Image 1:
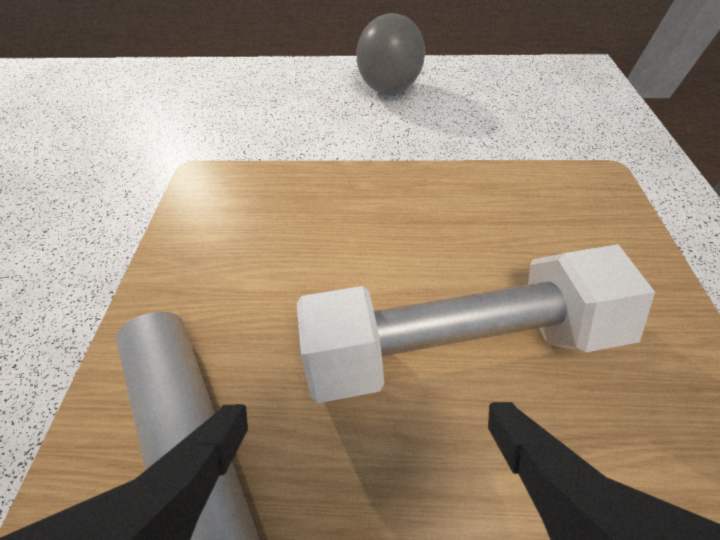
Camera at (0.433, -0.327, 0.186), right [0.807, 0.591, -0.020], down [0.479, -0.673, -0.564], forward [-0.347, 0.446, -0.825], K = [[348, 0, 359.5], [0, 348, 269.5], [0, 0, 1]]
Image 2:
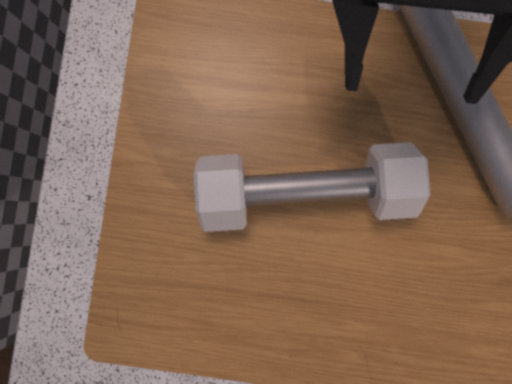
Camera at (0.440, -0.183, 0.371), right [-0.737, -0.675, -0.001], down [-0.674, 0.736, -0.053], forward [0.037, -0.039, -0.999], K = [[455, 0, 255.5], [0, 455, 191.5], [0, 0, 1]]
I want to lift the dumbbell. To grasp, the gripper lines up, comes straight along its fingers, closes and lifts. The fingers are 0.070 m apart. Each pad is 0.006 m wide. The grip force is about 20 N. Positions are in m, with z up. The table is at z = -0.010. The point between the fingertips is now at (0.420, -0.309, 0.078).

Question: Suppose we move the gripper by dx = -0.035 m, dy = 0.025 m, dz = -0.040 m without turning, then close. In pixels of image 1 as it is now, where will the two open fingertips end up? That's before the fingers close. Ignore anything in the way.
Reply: (260, 339) and (413, 338)

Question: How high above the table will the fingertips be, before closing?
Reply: 0.048 m

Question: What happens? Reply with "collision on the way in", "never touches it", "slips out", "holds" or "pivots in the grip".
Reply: slips out

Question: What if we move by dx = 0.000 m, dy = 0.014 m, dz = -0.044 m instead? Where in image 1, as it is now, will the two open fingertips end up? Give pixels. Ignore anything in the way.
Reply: (302, 411) and (471, 410)

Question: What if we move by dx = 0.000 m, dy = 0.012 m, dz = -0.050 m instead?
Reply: (302, 417) and (466, 416)

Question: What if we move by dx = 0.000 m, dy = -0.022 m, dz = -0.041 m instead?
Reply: (235, 494) and (429, 493)

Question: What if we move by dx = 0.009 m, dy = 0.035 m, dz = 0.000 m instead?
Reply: (345, 343) and (560, 341)

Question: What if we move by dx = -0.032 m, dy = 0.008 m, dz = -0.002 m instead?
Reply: (201, 341) and (407, 339)

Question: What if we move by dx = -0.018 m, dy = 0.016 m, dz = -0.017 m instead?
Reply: (259, 359) and (448, 357)

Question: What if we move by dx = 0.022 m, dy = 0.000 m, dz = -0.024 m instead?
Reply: (316, 475) and (531, 474)
